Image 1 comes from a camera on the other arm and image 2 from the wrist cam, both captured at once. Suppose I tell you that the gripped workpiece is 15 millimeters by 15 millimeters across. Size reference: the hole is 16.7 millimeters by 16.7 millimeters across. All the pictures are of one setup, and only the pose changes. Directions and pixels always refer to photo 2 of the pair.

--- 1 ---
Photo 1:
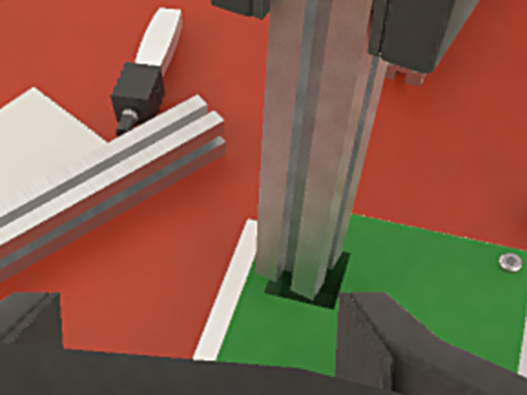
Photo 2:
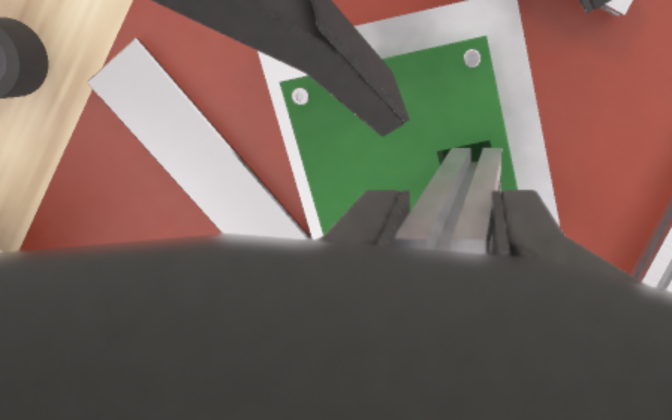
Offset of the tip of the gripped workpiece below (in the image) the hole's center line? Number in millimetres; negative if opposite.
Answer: -0.4
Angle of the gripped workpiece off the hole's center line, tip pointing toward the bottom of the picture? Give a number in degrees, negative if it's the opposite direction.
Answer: 0
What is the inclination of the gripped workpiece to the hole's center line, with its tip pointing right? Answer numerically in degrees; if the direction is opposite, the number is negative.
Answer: 3
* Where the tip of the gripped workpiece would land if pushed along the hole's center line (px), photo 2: x=476, y=170
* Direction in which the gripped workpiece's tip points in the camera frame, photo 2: [0.06, -0.27, 0.96]
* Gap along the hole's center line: 3.1 mm

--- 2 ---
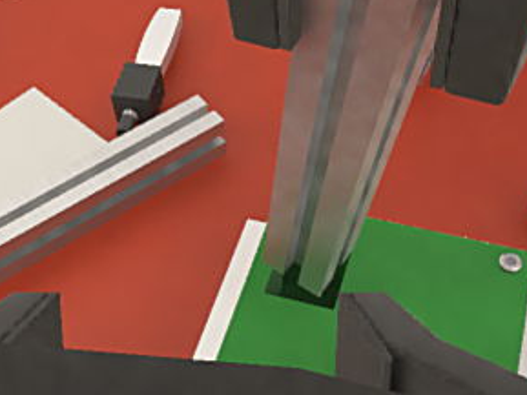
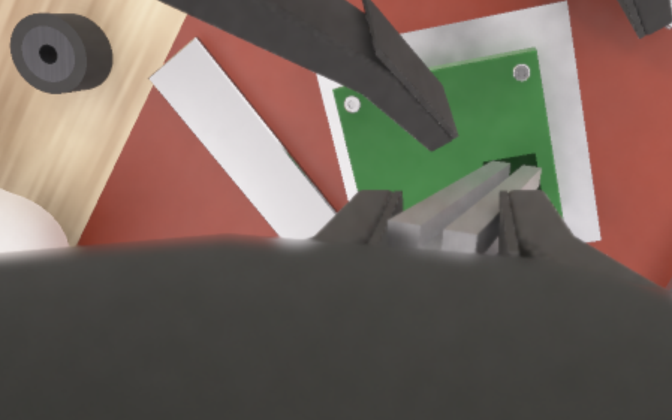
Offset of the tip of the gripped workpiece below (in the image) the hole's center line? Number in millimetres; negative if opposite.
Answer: 0.0
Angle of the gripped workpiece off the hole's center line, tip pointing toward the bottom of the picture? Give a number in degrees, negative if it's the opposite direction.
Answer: 5
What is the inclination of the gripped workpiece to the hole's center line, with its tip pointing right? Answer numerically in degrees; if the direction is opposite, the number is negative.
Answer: 8
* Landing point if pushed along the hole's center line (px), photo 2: x=513, y=183
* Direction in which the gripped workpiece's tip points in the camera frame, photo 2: [0.20, -0.20, 0.96]
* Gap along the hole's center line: 7.0 mm

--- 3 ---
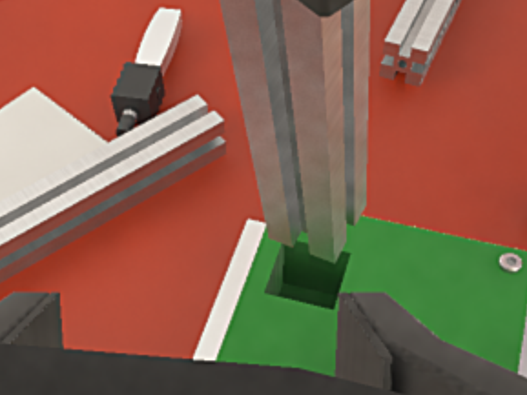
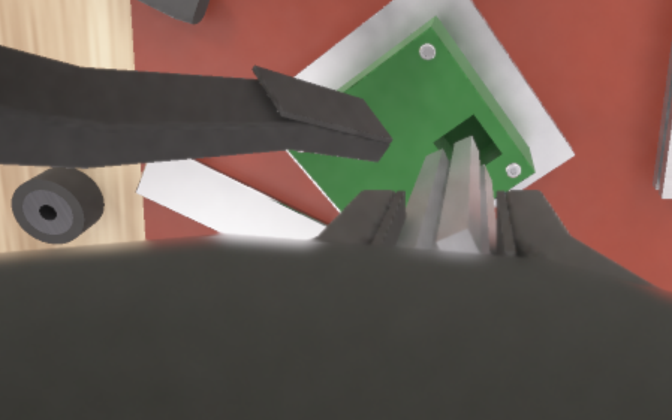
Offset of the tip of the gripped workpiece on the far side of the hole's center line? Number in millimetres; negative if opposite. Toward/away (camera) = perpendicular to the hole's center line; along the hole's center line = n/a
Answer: -0.5
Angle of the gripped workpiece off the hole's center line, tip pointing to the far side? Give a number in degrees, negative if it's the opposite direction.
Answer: 8
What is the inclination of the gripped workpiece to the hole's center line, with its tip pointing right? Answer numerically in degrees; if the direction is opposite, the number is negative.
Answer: 0
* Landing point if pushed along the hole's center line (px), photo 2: x=460, y=146
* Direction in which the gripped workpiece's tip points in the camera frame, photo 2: [0.00, -0.29, 0.96]
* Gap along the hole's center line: 22.0 mm

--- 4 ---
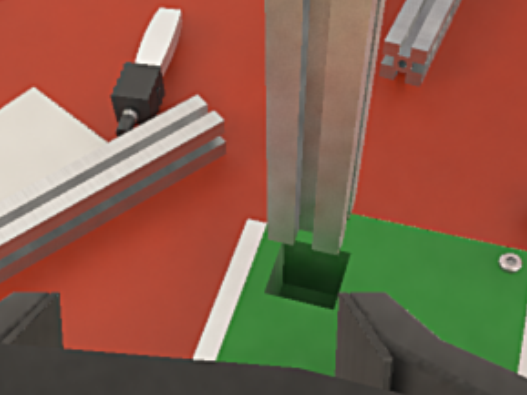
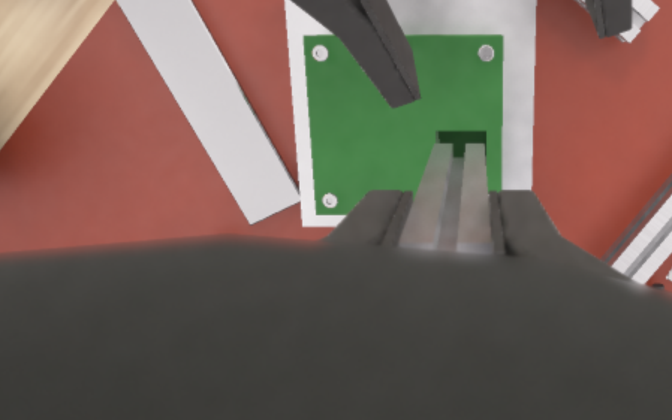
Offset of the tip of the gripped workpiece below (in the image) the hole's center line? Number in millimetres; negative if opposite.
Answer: 0.0
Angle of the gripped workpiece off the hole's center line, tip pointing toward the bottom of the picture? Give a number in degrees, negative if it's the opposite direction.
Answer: 0
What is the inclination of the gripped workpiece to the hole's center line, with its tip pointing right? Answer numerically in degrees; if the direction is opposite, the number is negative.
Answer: 0
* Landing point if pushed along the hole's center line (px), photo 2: x=460, y=156
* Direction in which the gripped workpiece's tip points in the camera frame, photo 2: [0.00, -0.29, 0.96]
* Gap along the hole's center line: 19.9 mm

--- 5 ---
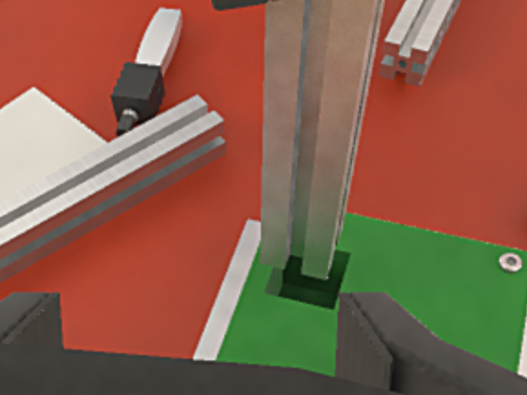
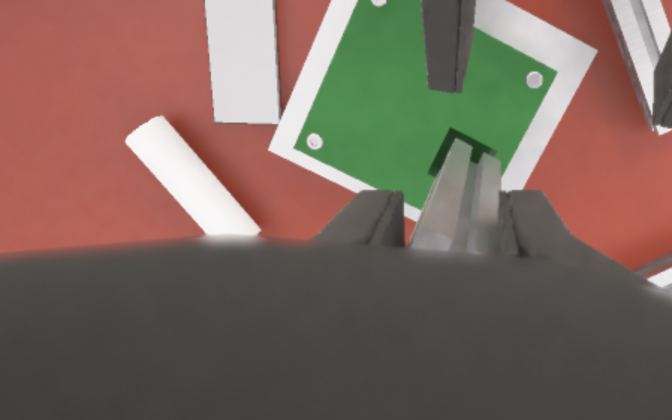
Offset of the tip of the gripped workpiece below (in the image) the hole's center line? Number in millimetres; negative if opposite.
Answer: 0.7
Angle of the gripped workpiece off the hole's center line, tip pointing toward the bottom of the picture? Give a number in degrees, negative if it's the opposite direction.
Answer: 1
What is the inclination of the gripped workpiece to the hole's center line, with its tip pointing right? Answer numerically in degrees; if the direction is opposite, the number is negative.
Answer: 2
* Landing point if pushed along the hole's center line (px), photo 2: x=467, y=164
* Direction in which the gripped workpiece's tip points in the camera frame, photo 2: [0.03, -0.28, 0.96]
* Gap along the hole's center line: 10.4 mm
